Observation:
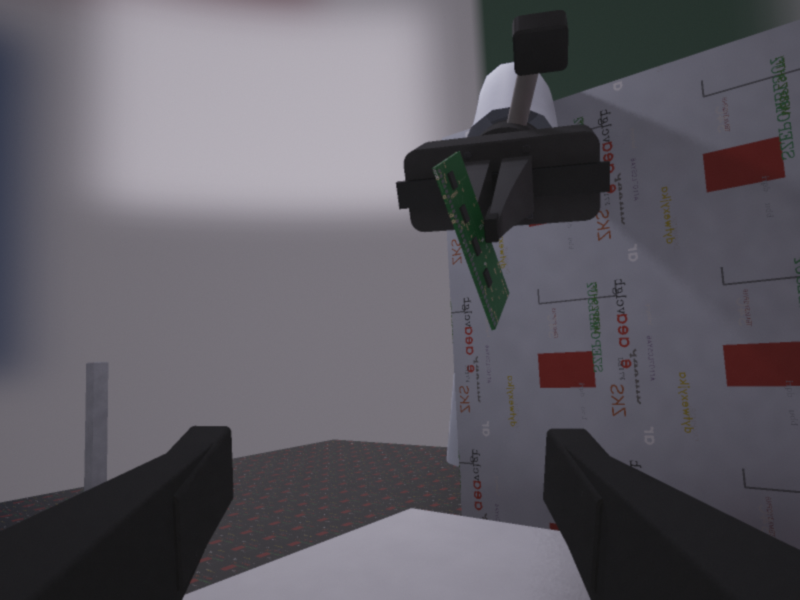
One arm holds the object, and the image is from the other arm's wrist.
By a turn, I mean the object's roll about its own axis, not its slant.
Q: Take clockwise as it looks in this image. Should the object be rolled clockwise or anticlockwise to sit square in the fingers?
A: clockwise

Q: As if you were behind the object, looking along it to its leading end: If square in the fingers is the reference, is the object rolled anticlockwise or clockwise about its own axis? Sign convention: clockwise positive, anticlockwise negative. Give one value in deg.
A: 15
